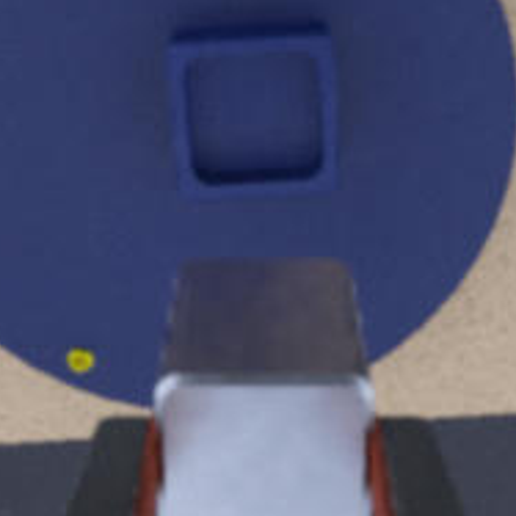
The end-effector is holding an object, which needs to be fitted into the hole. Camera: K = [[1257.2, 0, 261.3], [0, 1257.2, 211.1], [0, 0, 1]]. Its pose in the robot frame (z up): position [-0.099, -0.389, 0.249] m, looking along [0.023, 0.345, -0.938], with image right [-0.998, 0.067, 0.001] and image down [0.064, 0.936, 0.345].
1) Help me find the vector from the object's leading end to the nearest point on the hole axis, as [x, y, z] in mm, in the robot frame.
[1.1, -7.5, 0.0]

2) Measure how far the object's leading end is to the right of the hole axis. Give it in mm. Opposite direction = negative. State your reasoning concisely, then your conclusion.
Leading end at (263, 336), hole at (254, 119)
Gap along the axis ≈ 77.2 mm
Pushed straight in, it lands at (262, 157)
Its miss has a component of 8.6 px to the right
Scale that way ≈ 5.32 px/mm
Offset = 8.6 / 5.32 = 1.6 mm
So: +1.6

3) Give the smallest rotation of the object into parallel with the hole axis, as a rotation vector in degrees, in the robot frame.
[-1, 0, 0]

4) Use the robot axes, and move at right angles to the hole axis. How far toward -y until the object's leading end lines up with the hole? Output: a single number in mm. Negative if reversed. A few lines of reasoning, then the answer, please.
Move to the right ≈ -1.6 mm, along [-1.00, 0.07, 0.00]
Move away from the viewer ≈ -7.4 mm, along [0.07, 1.00, 0.00]
y: -1.6 × 0.07 + -7.4 × 1.0 = -7.5 mm
So: +7.5

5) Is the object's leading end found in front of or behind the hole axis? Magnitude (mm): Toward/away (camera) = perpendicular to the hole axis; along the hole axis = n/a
7.4 mm behind

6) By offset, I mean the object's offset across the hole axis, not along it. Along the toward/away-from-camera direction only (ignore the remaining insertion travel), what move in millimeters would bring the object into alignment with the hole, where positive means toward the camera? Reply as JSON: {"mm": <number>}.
{"mm": 7.4}
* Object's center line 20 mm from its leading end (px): (264, 410)
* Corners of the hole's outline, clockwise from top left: (181, 57), (318, 48), (325, 179), (193, 187)
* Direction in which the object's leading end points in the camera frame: [0.00, -0.33, 0.94]
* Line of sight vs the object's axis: 25 deg
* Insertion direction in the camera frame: [0.00, -0.35, 0.94]
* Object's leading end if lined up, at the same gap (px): (251, 284)
